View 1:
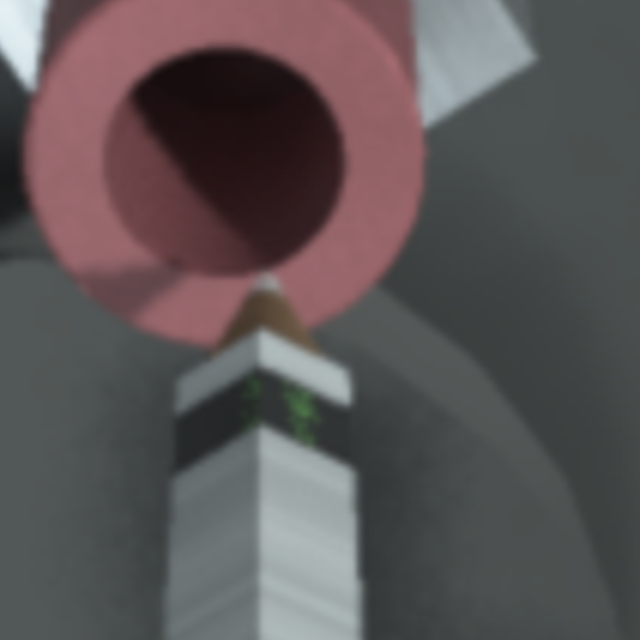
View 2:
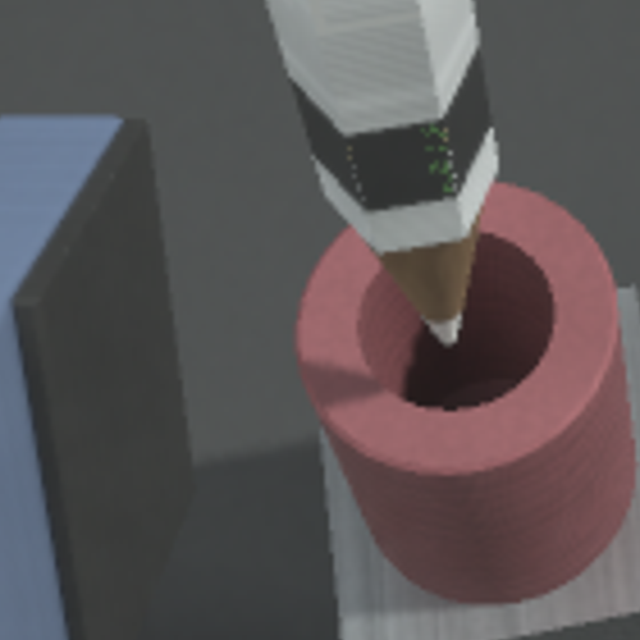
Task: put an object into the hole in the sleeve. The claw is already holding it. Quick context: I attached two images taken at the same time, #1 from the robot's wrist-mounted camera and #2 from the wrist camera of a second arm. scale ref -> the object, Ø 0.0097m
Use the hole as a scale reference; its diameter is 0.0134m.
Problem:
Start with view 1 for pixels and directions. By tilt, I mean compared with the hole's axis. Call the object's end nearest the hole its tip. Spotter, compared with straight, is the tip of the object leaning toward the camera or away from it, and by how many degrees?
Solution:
Away from the camera, 2°
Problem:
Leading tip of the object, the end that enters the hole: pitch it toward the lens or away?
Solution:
Toward the lens
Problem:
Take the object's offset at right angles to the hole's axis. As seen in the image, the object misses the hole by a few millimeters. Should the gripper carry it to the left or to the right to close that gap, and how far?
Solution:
To the left, 2.4 mm
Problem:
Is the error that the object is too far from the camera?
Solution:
Yes
